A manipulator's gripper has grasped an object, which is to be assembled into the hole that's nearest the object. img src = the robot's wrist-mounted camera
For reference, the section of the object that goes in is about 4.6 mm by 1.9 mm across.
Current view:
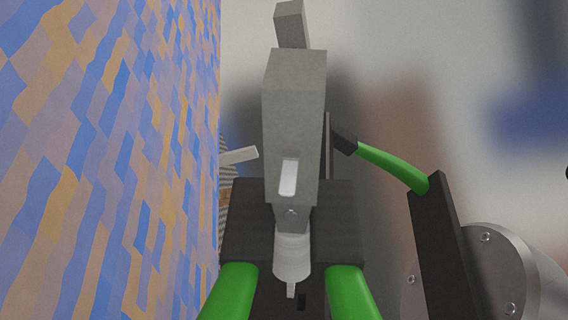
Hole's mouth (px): (301, 302)
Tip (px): (291, 290)
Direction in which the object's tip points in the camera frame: [0.00, 0.75, 0.66]
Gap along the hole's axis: 9 mm
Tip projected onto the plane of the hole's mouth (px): (296, 308)

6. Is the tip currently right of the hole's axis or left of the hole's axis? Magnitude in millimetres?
Left, 2 mm

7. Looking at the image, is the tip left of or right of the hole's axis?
Left

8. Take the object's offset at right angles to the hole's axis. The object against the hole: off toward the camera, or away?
toward the camera

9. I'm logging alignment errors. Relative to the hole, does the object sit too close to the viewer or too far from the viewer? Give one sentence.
It sits too close to the viewer.

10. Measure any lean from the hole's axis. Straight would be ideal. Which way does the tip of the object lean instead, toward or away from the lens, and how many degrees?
Away from the lens, 4°

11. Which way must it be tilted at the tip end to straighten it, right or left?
right

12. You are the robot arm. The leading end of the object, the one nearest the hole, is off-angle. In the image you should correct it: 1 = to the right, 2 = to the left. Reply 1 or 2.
1
